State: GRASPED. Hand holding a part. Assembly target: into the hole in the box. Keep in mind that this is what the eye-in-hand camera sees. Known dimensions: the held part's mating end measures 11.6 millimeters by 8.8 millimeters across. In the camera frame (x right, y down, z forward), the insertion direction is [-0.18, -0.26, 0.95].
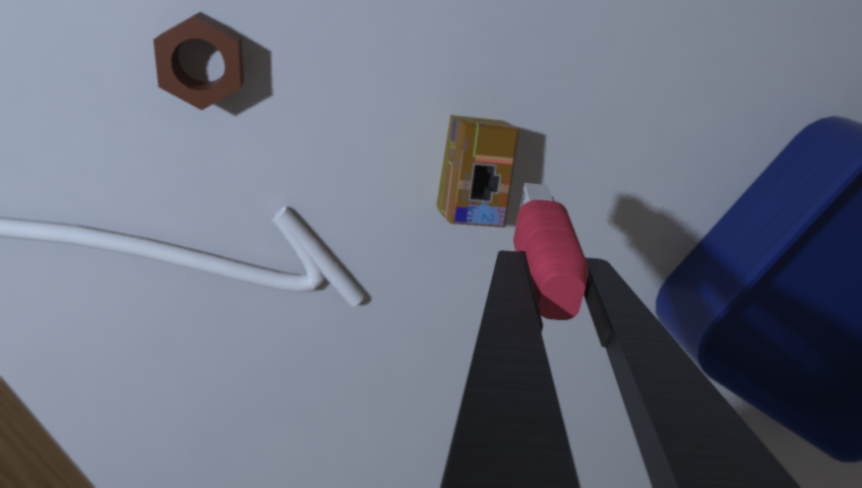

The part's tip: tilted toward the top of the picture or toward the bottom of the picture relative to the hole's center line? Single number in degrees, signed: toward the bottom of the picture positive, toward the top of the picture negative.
-15

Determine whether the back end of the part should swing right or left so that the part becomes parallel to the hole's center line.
Right

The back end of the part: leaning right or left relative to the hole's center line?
Left

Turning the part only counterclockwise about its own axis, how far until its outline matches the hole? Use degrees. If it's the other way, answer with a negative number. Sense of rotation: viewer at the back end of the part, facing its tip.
-2

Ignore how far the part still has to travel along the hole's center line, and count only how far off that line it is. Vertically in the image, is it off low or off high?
High

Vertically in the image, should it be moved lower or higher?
Lower
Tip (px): (532, 201)
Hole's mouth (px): (482, 182)
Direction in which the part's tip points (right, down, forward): [-0.01, -0.51, 0.86]
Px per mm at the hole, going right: 2.8
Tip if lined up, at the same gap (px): (521, 209)
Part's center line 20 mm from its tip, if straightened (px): (557, 217)
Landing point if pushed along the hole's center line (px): (491, 176)
